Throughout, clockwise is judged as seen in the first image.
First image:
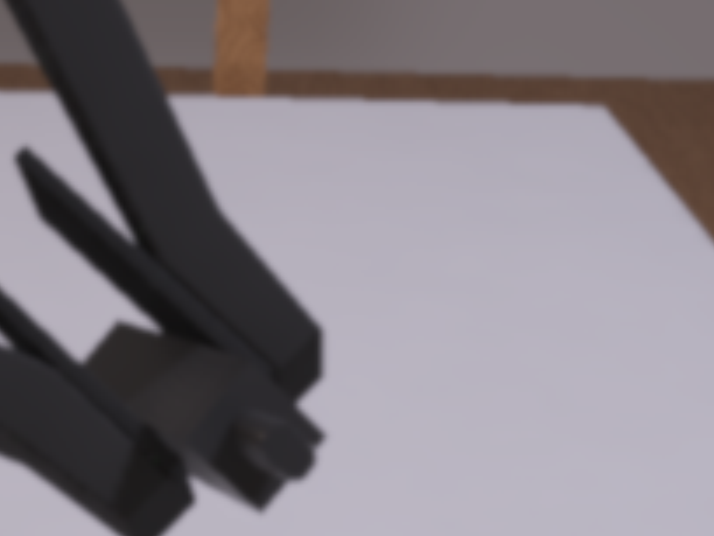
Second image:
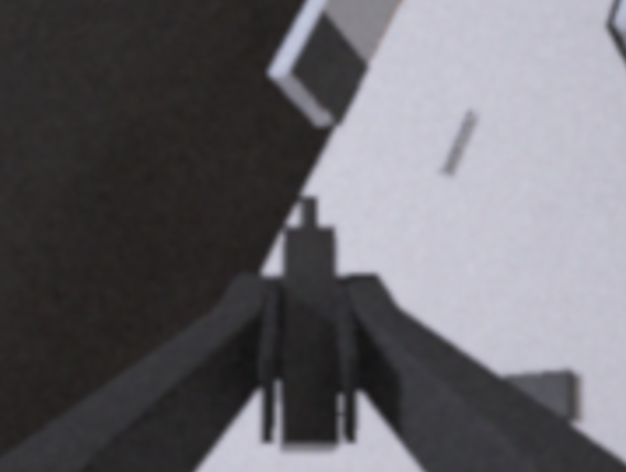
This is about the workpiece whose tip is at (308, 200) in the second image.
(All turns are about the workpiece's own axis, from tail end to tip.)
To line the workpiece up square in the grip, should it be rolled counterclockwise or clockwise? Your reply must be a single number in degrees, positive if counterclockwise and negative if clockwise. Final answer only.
-5
